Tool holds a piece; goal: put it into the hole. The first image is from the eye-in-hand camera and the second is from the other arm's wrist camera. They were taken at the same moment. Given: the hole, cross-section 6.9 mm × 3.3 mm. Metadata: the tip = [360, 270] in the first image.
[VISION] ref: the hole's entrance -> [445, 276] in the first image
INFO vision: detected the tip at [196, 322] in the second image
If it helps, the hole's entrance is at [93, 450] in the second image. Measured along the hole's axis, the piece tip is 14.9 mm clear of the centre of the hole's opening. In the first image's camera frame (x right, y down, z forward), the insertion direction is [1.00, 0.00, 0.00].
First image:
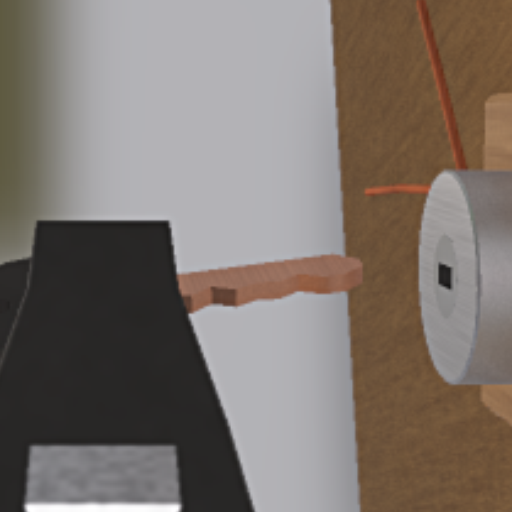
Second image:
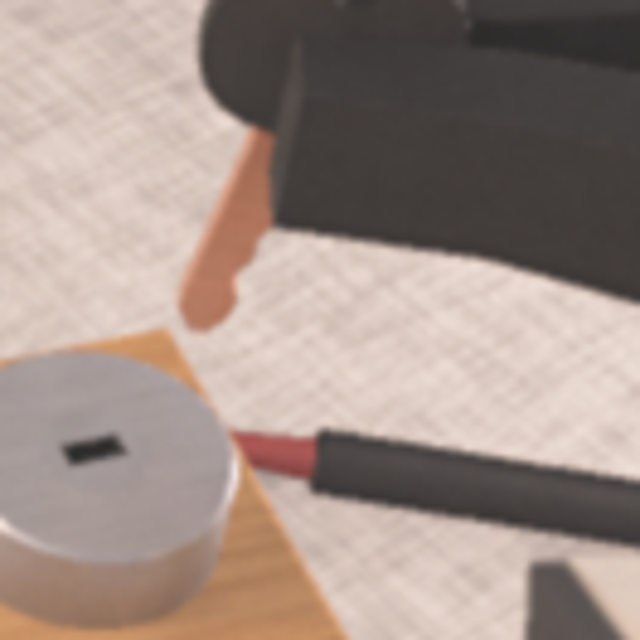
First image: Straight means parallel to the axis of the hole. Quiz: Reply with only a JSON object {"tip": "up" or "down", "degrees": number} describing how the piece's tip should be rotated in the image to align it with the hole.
{"tip": "down", "degrees": 7}
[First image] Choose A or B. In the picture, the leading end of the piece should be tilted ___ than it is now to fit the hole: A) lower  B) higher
A
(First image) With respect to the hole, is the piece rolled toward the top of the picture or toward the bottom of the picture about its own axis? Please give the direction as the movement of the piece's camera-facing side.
down
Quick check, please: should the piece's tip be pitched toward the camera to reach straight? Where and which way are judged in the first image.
Yes
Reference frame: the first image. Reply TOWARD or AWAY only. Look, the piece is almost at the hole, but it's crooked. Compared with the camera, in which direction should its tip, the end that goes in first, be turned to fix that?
TOWARD
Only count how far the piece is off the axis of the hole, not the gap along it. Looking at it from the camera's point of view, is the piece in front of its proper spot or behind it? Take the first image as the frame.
front
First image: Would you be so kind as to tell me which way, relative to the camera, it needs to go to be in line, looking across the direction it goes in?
Away from the camera
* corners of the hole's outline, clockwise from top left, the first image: [439, 262], [452, 267], [451, 290], [438, 284]
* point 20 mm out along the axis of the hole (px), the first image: [310, 276]
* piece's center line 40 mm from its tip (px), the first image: [75, 308]
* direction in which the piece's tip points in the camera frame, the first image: [0.99, -0.12, 0.12]
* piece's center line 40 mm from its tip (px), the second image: [319, 60]
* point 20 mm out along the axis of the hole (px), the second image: [117, 321]
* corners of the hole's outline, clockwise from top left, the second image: [59, 445], [117, 433], [128, 455], [70, 467]
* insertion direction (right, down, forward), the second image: [-0.05, 0.73, 0.68]
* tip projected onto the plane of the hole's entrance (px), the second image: [177, 417]
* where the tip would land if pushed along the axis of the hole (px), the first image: [467, 270]
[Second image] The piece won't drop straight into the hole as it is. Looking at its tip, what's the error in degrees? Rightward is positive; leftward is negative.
-9°
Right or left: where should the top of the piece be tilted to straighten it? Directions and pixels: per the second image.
left
